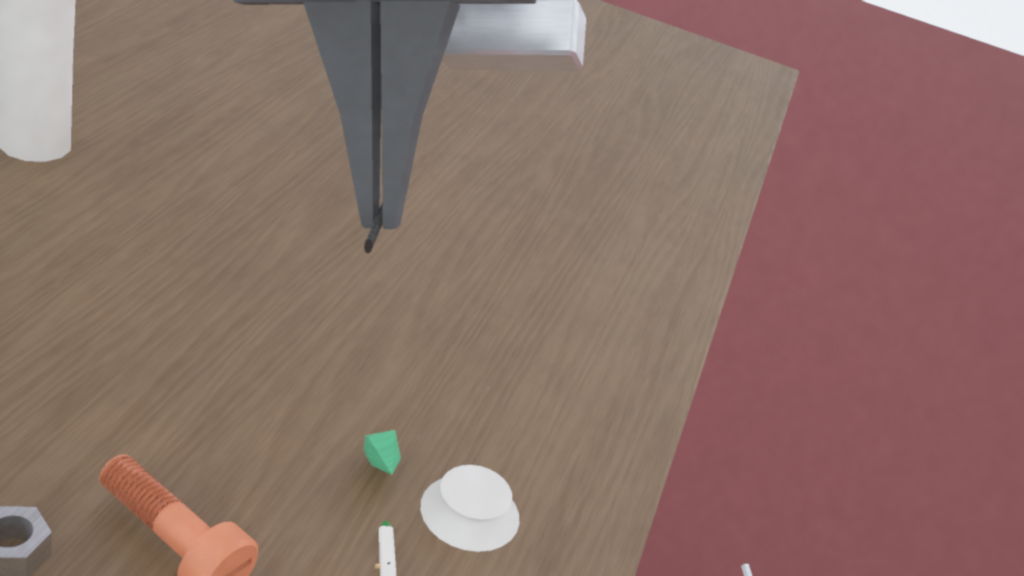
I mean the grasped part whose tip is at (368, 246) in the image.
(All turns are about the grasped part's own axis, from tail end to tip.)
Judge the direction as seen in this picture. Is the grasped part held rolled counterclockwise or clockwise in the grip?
Clockwise

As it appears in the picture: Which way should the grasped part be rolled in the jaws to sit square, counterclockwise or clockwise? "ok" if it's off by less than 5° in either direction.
Counterclockwise

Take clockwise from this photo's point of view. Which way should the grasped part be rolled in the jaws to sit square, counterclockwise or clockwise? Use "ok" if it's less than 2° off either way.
Counterclockwise

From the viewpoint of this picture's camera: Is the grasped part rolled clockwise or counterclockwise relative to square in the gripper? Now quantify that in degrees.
Clockwise, 18°
